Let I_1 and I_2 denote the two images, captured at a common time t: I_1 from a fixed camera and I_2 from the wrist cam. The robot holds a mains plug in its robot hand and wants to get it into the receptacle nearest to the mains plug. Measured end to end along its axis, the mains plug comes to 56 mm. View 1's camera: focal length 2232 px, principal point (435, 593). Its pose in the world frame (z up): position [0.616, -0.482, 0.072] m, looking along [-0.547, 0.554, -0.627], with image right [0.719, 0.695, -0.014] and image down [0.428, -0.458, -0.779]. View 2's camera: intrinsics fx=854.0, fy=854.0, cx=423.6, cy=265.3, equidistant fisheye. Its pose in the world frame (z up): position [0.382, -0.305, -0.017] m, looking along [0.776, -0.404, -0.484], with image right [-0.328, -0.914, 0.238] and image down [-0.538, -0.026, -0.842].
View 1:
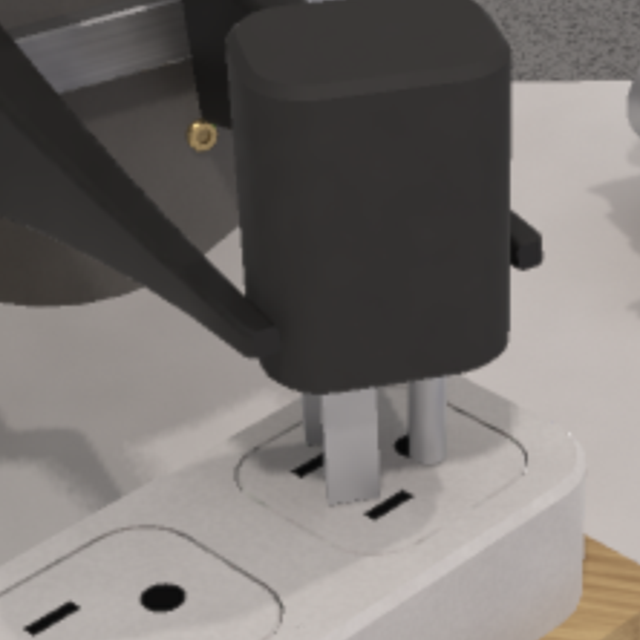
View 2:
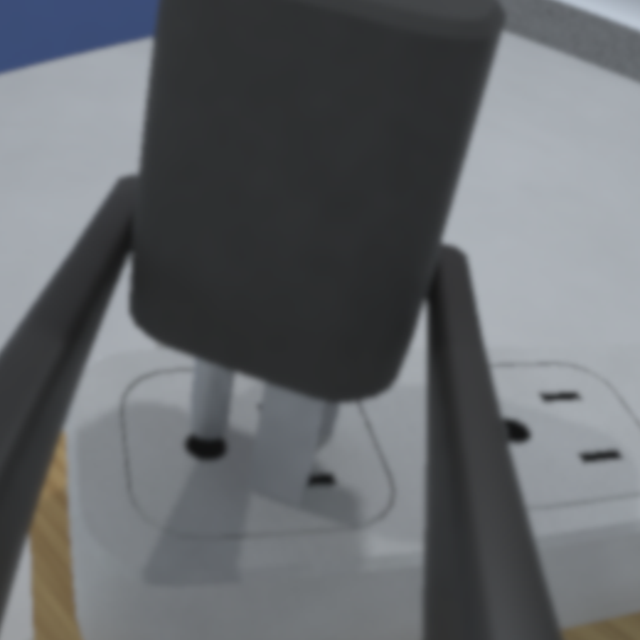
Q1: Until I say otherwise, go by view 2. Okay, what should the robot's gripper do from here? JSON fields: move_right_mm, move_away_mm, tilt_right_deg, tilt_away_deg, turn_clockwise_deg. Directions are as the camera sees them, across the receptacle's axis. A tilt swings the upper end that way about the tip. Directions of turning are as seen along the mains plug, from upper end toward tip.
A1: {"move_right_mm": 0.2, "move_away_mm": 0.2, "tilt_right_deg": 0, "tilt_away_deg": 0, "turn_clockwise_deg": -31}

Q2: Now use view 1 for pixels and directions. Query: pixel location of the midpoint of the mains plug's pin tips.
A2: (382, 463)

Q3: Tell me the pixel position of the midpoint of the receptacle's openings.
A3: (381, 465)

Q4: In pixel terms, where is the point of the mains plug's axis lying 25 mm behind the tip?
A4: (375, 287)

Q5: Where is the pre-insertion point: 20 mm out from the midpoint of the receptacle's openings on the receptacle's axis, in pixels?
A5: (376, 327)

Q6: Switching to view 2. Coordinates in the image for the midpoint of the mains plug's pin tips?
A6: (252, 444)

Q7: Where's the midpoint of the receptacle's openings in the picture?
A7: (254, 444)

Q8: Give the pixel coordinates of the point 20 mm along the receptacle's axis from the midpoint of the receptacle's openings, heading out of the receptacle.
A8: (277, 308)

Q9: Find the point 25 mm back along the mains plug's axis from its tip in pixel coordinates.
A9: (283, 268)

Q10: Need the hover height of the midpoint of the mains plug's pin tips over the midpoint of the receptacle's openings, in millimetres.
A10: 0.1

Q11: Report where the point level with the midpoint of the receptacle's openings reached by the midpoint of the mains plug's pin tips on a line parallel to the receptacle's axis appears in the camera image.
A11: (252, 445)

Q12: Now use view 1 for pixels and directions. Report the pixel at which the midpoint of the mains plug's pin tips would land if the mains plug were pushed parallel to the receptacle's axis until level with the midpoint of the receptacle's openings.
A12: (382, 464)
